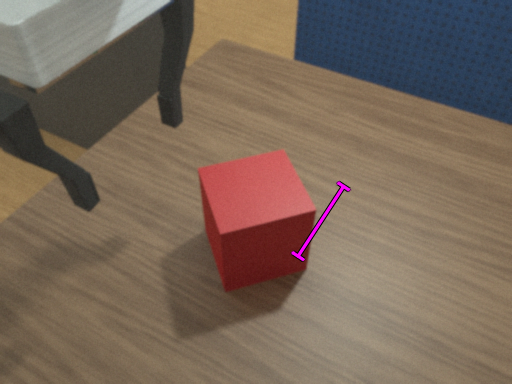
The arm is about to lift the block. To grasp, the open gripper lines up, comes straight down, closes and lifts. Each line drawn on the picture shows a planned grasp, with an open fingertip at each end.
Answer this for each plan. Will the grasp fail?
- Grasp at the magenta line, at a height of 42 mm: Yes
